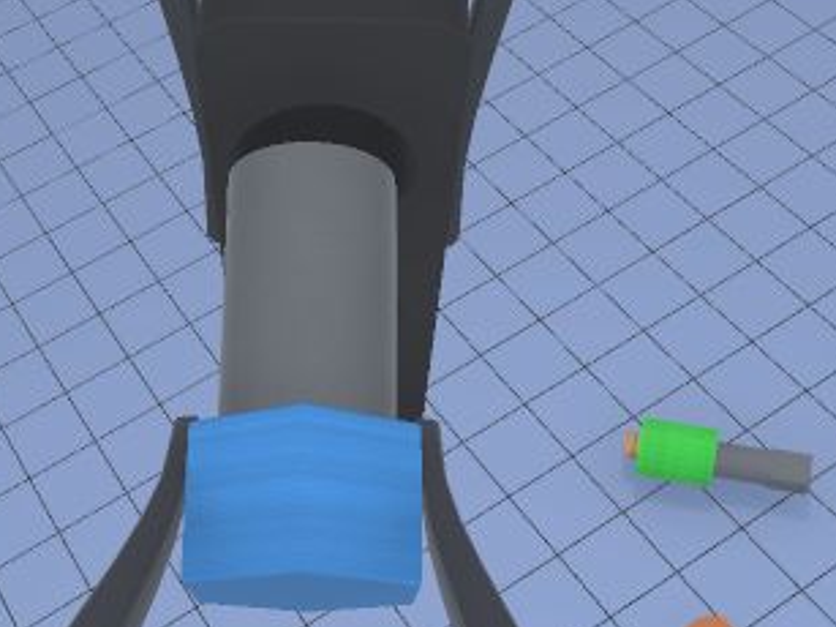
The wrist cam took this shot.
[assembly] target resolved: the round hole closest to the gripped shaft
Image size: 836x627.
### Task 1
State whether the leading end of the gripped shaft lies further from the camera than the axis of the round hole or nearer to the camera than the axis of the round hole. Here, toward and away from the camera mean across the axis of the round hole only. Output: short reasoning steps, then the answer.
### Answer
Tip at (312, 184), round hole at (323, 170)
Gap along the axis ≈ 8.6 mm
Pushed straight in, it lands at (313, 145)
Its miss has a component of 24.5 px nearer to the camera
Scale that way ≈ 3.8 px/mm
Offset = 24.5 / 3.8 = 6.4 mm
So: nearer
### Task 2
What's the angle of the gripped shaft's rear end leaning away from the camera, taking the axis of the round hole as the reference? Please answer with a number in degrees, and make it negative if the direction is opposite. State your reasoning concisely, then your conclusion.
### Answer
If it were straight, the gripped shaft would be seen about 50° from end-on
It's seen about 62° from end-on
Its rear end leans 62 - 50 = 12° further from the camera, so its tip points nearer to the camera
So: 12
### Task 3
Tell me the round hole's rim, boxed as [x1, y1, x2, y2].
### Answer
[235, 108, 411, 224]
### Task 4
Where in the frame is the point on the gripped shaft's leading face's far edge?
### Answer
(311, 220)
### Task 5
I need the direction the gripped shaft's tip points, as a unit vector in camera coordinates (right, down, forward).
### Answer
[0.01, -0.95, 0.32]
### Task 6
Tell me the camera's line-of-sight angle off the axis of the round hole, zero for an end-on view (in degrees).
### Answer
49°
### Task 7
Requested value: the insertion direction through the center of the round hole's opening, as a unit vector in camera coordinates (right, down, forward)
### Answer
[0.00, -0.86, 0.51]
